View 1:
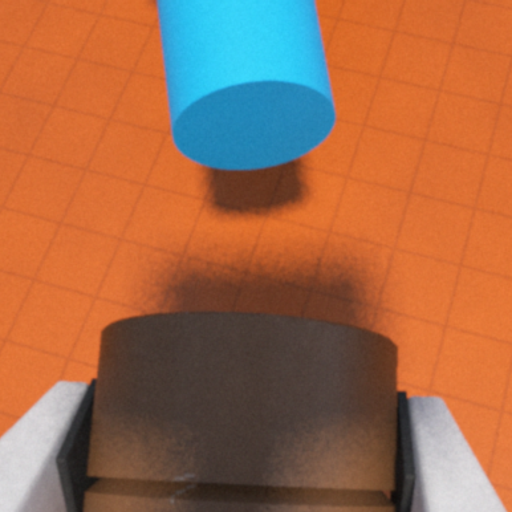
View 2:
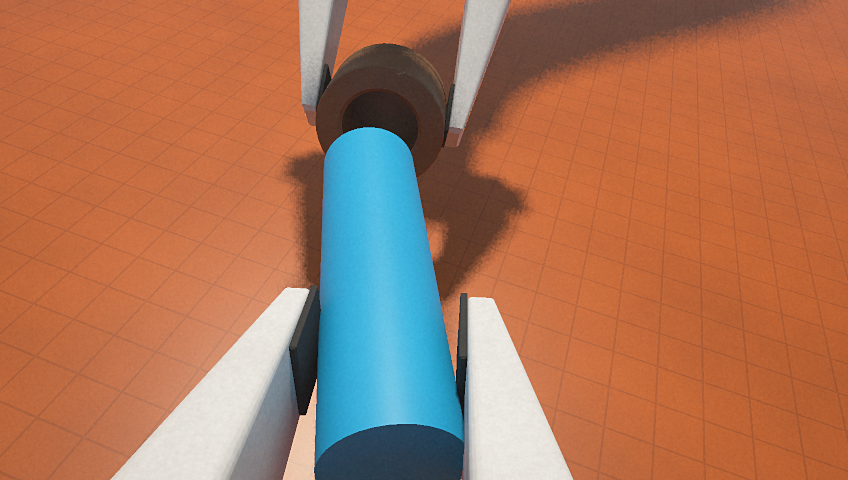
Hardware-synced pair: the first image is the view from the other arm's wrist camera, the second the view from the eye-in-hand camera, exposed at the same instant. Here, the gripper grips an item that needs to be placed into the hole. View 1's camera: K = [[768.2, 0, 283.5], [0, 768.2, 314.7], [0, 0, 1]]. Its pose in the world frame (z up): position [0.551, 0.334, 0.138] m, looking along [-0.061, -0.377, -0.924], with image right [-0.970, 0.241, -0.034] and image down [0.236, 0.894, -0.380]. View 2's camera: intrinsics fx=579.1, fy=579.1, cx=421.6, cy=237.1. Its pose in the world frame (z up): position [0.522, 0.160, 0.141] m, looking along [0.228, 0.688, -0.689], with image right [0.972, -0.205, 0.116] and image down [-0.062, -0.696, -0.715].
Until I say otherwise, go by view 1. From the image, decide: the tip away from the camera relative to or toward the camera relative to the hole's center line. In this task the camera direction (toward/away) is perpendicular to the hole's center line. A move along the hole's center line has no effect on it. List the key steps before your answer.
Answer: View 1: tip at (254, 129), hole at (250, 342)
View 2: tip at (369, 167), hole at (379, 129)
Let g be the gap along the axis, d the offset away from view 1's camera, and s the offset to the right in view 1
s ≈ -1.1 mm
In view 1 it looks 28.1 mm out along the axis: 0.99 g - 0.17 d = 28.1
In view 2 it looks 9.4 mm out along the axis: 0.4 g + 0.87 d + 0.28 s = 9.4
Solving: g = 28.1 mm, d = -1.8 mm
Answer: Toward

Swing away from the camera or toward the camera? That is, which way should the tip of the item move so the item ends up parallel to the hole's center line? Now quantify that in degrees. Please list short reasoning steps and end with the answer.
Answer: Tip at (254, 129)
10 mm back along its center line: (245, 65)
If it were straight, that would be at (258, 60)
The difference has a component of 3.9 px away from the camera
At about 3.87 px/mm, that's 3.9 / 3.87 = 1.0 mm
Its back end leans asin(1.0 / 10) = 6° that way, so its tip points toward the camera
Answer: Away, 6°

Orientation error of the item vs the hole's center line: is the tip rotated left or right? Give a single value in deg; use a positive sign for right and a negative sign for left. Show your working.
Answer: Tip at (254, 129)
10 mm back along its center line: (245, 65)
If it were straight, that would be at (258, 60)
The difference has a component of 13.5 px left
At about 7.39 px/mm, that's 13.5 / 7.39 = 1.8 mm
Its back end leans asin(1.8 / 10) = 10° that way, so its tip points right
Answer: 10

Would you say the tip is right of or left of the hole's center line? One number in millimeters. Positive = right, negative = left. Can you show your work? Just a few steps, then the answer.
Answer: Tip at (254, 129), hole at (250, 342)
Gap along the axis ≈ 28.2 mm
Pushed straight in, it lands at (242, 339)
Its miss has a component of 8.6 px left
Scale that way ≈ 7.94 px/mm
Offset = 8.6 / 7.94 = 1.1 mm
Answer: -1.1

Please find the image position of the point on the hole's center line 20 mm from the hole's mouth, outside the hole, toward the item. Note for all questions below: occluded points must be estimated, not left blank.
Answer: (259, 193)

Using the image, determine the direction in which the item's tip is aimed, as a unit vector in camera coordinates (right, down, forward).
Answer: [0.14, 0.95, -0.29]

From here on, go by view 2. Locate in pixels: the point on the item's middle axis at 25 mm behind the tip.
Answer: (374, 230)

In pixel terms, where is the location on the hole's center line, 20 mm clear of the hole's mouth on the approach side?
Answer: (369, 159)

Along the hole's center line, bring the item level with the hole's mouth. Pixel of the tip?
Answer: (383, 123)
